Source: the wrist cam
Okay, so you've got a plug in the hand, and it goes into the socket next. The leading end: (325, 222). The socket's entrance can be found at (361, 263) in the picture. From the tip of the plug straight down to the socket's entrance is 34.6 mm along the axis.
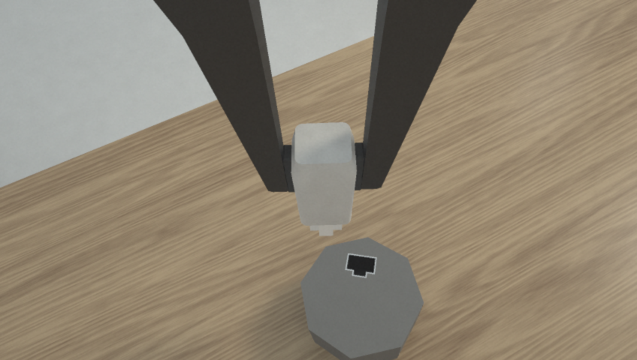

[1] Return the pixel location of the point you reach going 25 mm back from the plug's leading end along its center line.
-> (324, 192)
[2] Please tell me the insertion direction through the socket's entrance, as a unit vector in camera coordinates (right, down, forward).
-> [0.10, 0.58, 0.81]
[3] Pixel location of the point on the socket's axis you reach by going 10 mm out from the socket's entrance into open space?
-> (360, 254)
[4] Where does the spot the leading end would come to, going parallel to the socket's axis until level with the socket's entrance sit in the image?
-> (332, 259)
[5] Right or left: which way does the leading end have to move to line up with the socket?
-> Right
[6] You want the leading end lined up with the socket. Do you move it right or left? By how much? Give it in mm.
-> 12.5 mm right
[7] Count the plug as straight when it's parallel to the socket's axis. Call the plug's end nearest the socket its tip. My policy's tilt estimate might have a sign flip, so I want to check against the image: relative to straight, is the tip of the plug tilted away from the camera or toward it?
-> The tip is tilted away from the camera.
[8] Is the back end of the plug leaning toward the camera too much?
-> Yes
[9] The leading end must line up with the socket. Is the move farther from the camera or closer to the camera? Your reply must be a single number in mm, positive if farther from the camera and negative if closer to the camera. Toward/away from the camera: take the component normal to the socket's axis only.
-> -3.1
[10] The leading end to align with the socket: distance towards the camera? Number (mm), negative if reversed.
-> 3.1
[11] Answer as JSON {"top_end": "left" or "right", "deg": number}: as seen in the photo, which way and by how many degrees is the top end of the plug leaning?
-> {"top_end": "right", "deg": 4}
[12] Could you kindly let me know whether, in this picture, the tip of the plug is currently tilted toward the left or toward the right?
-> The tip is tilted toward the left.
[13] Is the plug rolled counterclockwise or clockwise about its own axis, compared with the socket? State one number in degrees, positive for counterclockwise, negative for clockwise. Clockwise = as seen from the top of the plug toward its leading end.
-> 12
